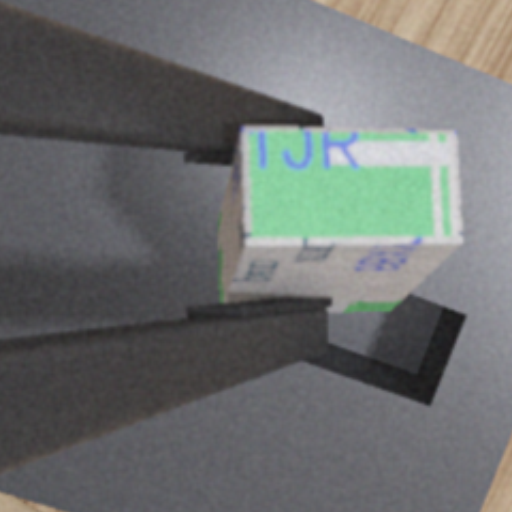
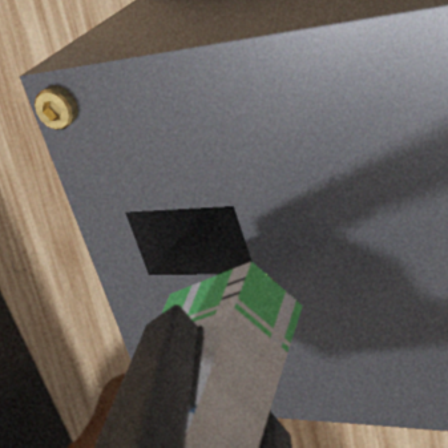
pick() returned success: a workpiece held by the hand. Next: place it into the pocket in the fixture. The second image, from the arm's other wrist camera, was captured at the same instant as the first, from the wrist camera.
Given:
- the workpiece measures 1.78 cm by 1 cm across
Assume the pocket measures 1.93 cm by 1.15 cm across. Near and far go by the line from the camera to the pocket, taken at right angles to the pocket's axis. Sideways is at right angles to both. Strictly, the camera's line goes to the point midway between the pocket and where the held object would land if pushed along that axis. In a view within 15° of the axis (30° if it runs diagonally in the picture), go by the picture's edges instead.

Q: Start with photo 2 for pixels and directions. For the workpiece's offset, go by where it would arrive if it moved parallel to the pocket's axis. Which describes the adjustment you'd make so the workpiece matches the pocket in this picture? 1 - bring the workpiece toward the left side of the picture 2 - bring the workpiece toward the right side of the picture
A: 1
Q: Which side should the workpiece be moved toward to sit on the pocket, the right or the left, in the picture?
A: left
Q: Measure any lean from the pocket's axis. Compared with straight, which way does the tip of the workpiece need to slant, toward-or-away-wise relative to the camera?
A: Away from the camera
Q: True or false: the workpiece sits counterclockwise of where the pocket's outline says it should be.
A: True.
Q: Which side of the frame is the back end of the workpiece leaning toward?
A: Right
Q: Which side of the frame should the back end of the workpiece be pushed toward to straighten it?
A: Left
